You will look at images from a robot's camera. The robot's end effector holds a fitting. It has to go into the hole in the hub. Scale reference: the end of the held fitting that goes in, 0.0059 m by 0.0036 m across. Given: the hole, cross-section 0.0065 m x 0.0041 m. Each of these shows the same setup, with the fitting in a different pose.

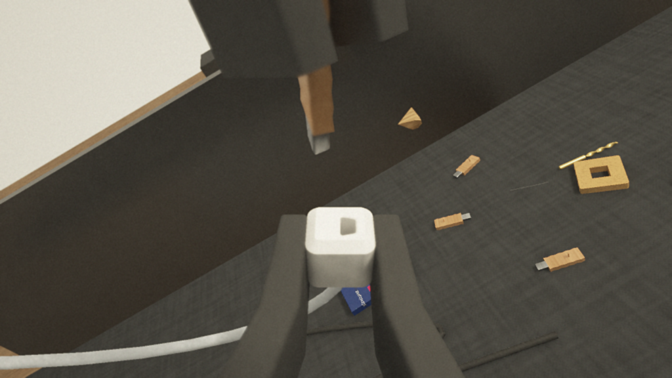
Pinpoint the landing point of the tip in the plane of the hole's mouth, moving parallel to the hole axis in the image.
(322, 231)

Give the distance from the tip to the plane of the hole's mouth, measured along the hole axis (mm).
26

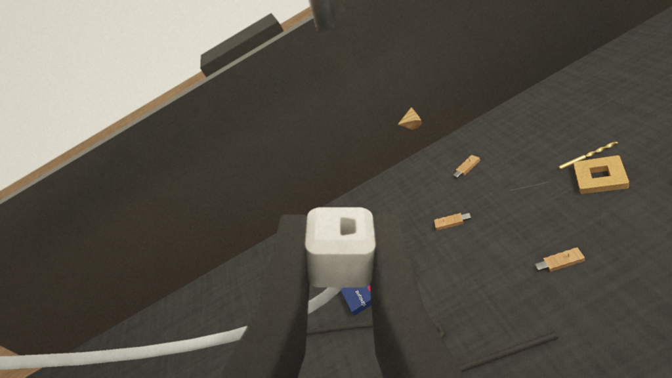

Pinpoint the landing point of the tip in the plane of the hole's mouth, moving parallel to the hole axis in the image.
(334, 228)

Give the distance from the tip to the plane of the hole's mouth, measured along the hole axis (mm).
49

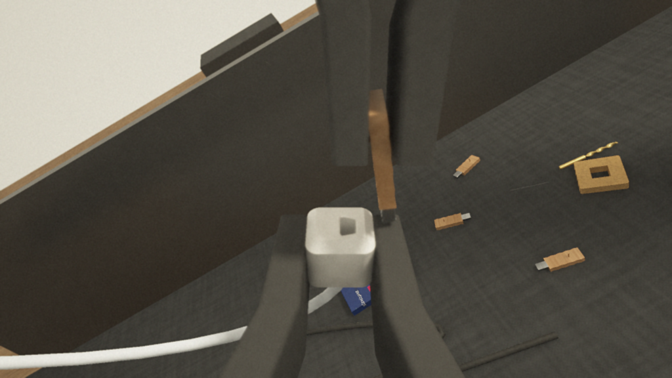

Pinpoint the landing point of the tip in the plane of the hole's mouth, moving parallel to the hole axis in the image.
(388, 216)

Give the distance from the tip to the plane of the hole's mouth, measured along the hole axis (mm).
0
